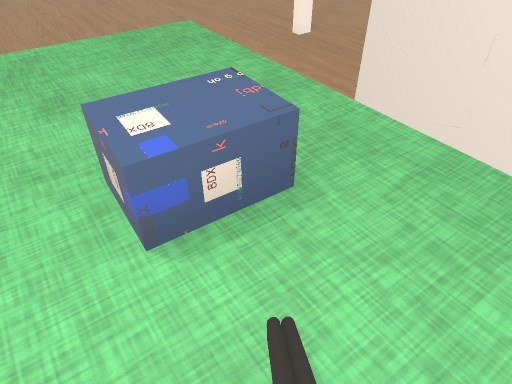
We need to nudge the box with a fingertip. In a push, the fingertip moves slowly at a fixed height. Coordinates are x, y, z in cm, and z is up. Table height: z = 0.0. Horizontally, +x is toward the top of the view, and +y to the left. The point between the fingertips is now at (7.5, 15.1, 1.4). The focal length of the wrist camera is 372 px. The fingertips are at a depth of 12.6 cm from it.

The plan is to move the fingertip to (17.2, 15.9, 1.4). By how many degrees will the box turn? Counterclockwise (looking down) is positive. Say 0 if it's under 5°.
17

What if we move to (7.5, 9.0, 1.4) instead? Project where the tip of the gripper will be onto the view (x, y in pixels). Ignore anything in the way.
(462, 330)

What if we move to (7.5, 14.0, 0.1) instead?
(311, 350)

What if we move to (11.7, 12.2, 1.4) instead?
(343, 239)
